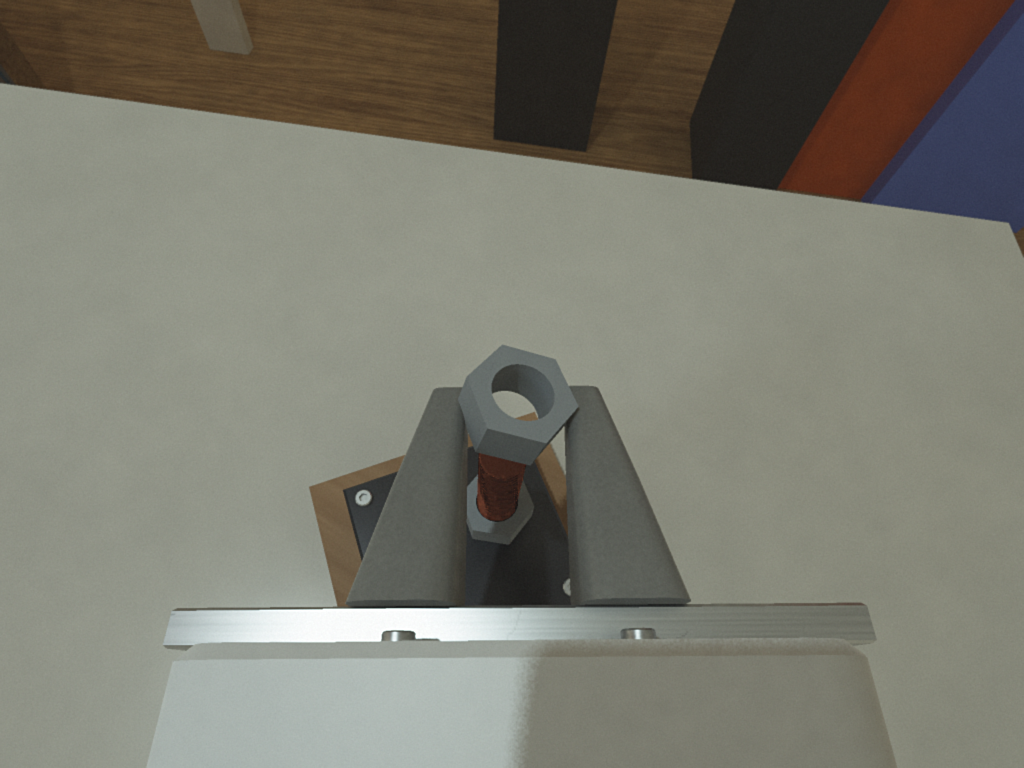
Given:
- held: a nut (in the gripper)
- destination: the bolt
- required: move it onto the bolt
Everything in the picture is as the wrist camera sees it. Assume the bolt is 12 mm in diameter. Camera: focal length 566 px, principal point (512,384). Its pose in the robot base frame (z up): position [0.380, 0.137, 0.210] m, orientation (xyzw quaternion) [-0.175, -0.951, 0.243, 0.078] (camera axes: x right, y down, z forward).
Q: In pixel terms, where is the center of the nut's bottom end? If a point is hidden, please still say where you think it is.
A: (509,417)
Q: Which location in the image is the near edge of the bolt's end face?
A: (500,477)
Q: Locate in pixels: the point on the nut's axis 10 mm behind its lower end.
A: (523,392)
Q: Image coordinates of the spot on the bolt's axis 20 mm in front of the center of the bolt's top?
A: (508,418)
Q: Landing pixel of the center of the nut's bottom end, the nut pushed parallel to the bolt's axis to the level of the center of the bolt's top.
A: (503,459)
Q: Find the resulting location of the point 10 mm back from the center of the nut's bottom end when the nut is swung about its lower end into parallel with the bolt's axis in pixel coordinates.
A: (512,393)
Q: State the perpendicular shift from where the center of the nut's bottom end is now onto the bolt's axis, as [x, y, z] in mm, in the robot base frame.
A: [-0.3, -1.1, 0.0]
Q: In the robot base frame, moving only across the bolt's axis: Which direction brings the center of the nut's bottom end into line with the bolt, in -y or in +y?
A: -y
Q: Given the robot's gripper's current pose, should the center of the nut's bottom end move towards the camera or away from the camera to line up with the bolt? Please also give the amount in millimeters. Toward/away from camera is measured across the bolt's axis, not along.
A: Away, 1.1 mm
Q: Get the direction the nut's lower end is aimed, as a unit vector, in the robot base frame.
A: [0.21, -0.02, -0.98]
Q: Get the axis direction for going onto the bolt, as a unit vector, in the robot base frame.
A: [0.00, 0.00, -1.00]
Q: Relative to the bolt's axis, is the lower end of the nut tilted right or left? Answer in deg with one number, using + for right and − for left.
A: -11.3
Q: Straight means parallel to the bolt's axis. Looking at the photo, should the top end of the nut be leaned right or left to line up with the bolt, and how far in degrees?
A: Left, 11.3°
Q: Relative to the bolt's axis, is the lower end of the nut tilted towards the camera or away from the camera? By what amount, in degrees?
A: Towards, 4.6 degrees
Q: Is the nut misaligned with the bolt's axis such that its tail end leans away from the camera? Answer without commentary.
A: Yes
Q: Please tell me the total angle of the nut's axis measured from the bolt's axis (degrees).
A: 12.2 degrees
